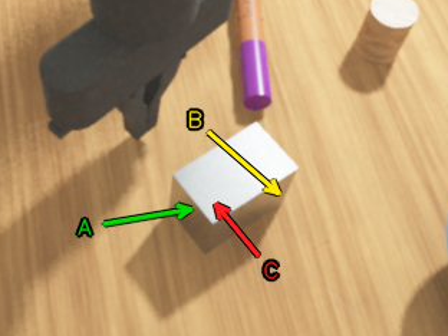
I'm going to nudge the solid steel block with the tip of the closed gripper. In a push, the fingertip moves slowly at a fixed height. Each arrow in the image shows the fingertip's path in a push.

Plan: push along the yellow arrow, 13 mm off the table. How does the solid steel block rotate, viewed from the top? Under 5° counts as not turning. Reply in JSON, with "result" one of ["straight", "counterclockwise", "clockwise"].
{"result": "clockwise"}
